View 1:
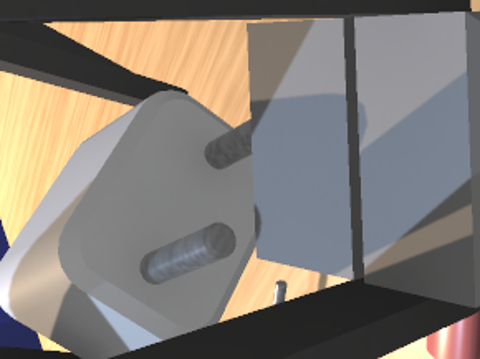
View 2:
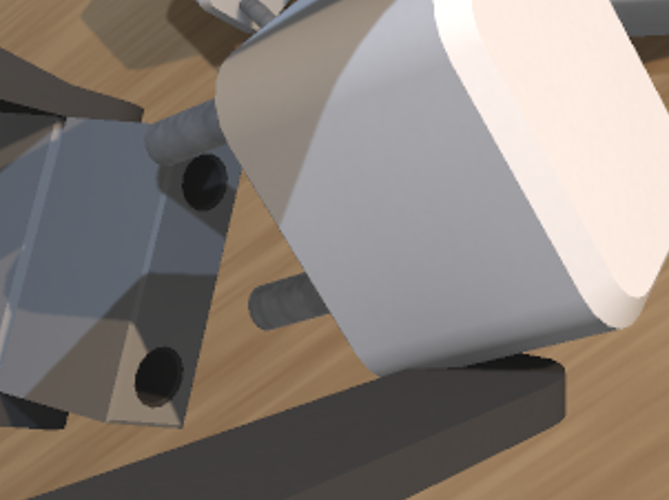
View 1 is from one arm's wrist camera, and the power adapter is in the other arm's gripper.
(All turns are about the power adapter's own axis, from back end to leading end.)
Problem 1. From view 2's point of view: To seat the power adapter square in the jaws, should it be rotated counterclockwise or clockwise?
Clockwise
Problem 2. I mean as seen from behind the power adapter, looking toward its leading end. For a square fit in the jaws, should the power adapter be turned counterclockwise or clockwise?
Clockwise
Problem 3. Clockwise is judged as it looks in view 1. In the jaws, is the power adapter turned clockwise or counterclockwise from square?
Clockwise
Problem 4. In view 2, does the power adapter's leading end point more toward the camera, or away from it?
Away
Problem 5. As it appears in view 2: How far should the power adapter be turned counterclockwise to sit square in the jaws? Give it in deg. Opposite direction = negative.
-23
